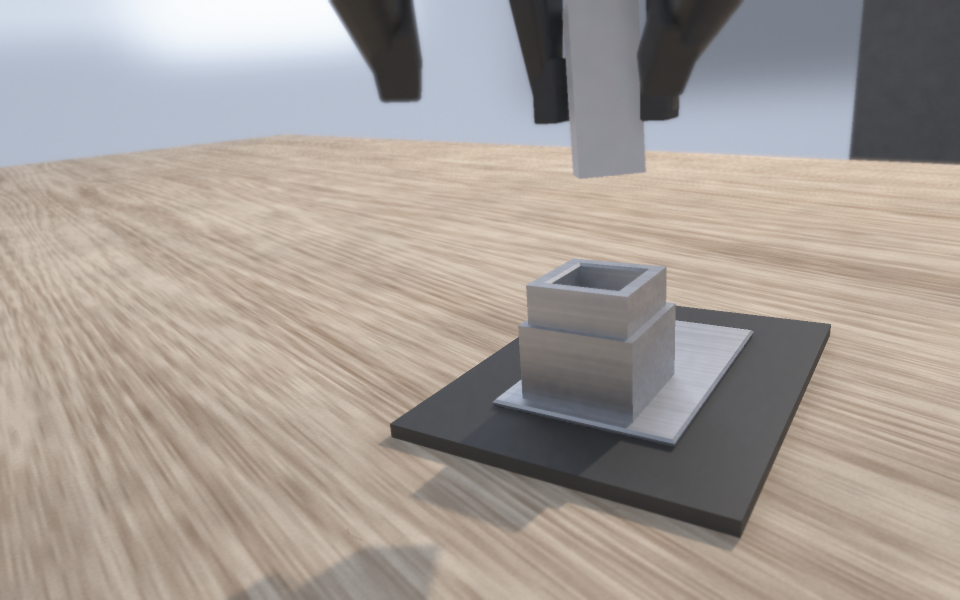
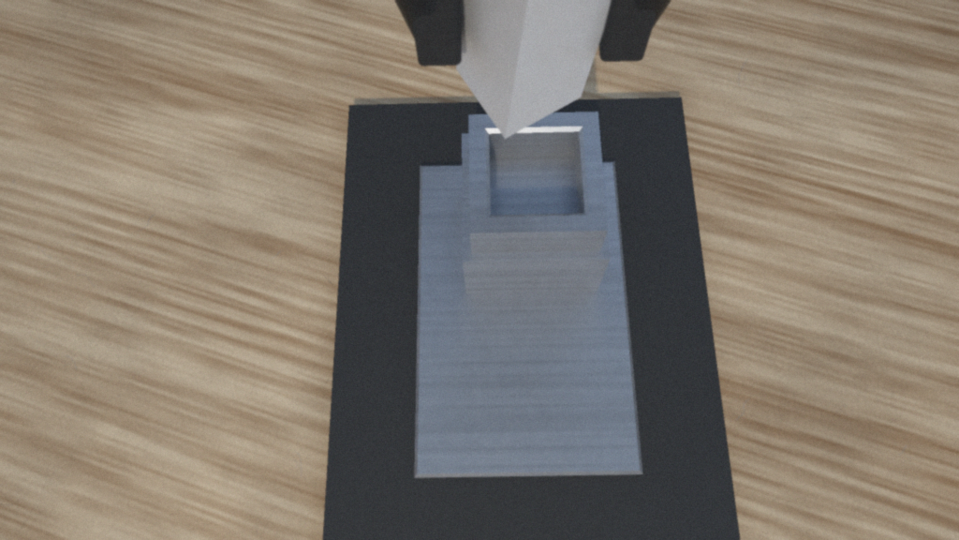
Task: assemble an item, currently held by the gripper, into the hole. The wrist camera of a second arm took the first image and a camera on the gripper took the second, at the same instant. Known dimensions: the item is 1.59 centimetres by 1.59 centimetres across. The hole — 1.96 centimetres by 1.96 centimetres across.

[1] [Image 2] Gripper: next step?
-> Tilt the item's upper end 4° to the left and 3° away from the viewer, pivoting on its lower end. Twist it 32° clockwise, as seen from its upper end. Shift the item 5 mm to the right and 2 mm toward the viewer. Then slide it straight in.
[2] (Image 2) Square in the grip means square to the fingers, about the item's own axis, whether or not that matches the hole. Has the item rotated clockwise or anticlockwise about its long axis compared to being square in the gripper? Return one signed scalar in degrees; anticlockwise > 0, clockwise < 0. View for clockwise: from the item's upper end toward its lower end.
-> +31
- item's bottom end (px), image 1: [607, 173]
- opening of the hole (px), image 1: [597, 275]
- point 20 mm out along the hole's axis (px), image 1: [595, 202]
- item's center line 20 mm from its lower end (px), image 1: [603, 91]
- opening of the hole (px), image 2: [535, 170]
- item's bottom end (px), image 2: [518, 83]
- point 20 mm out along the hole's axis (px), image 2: [541, 118]
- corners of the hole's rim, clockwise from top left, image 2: [488, 131], [579, 129], [585, 211], [490, 213]
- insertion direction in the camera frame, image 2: [0.02, 0.35, 0.94]
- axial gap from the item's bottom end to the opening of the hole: 28 mm
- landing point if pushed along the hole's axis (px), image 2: [514, 161]
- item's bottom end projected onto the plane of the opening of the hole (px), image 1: [609, 279]
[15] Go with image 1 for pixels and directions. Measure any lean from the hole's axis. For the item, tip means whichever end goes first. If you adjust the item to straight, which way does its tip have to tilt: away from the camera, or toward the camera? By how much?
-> Away from the camera, 4 degrees
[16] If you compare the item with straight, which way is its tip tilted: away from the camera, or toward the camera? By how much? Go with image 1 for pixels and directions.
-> Toward the camera, 4 degrees
